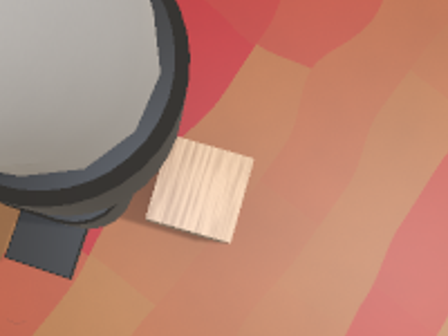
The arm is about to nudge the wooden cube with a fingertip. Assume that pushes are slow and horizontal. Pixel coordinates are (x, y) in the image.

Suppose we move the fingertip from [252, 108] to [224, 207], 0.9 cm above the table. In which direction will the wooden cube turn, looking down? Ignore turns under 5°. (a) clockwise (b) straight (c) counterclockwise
a
